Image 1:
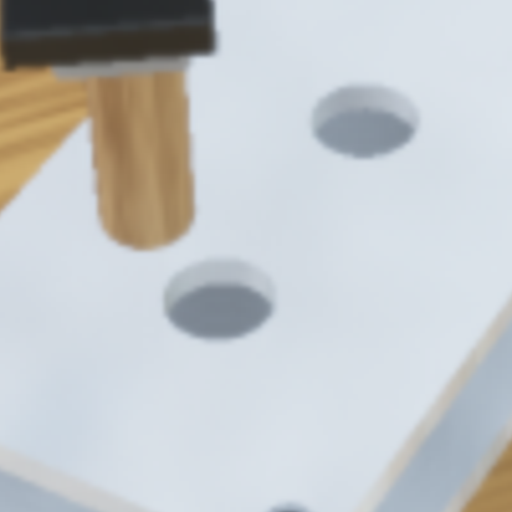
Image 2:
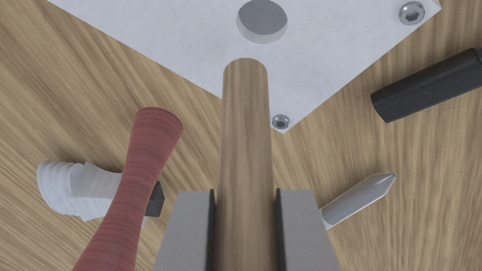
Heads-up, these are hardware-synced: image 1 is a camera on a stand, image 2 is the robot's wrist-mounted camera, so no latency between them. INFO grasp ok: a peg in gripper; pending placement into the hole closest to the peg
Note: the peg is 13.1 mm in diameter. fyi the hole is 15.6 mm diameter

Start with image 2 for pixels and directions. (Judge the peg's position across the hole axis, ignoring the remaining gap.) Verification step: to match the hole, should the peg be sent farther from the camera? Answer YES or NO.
NO
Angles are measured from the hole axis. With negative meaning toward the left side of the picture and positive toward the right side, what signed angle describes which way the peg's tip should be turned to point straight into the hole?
+7.2°
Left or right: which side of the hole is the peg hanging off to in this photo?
left
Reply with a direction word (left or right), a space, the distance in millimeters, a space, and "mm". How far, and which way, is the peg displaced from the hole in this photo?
left 2 mm
